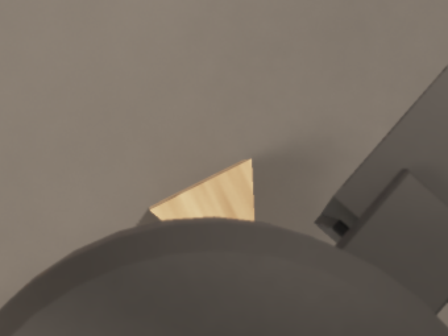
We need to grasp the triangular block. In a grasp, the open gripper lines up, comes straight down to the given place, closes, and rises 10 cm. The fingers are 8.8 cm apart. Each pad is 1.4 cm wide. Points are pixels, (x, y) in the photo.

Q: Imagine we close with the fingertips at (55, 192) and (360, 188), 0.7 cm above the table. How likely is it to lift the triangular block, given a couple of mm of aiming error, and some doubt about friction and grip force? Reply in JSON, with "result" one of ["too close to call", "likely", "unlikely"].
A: {"result": "likely"}
